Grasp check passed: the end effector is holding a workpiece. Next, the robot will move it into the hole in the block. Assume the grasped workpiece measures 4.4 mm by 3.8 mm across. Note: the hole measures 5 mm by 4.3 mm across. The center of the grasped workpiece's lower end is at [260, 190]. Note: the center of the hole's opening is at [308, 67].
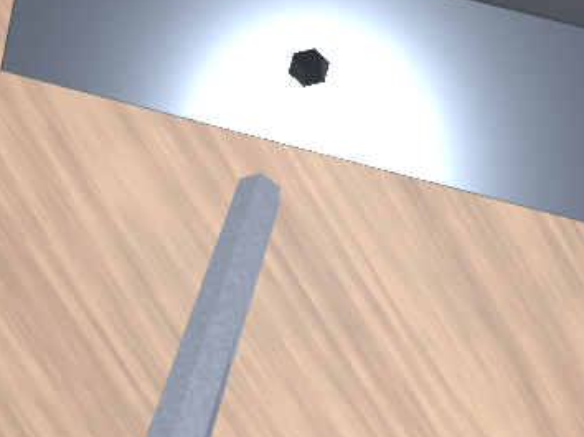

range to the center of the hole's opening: 12.4 cm
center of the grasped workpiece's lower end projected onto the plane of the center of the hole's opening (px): [267, 54]
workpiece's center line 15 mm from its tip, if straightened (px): [254, 291]
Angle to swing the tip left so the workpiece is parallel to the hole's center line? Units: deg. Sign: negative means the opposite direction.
+11
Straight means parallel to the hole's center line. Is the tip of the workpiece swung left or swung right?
It's swung right.
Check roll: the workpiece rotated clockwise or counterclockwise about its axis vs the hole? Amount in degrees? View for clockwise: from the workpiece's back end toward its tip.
11° counterclockwise
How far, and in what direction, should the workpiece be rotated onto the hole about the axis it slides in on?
11 degrees clockwise
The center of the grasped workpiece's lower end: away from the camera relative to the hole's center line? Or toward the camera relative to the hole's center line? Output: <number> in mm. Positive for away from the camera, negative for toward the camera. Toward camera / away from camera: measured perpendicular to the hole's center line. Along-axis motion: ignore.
-1.6
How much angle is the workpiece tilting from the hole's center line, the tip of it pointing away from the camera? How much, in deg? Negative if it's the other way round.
-10
